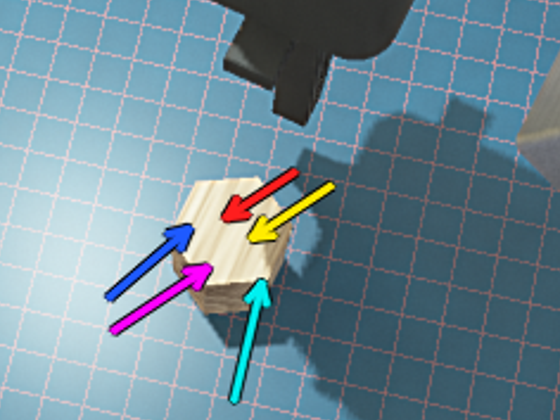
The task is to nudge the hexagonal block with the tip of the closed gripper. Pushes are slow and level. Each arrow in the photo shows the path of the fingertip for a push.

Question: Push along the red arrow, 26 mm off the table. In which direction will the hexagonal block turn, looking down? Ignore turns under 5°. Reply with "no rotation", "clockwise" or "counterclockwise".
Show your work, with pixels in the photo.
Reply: The push goes from (294, 172) to (226, 217).
In the photo, it goes mostly left.
The center of mass is at (229, 249). Projected to the push's height, it's at (230, 243).
The push's line passes above the center of mass.
Pushing left, above the center of mass, turns it counterclockwise.
Answer: counterclockwise
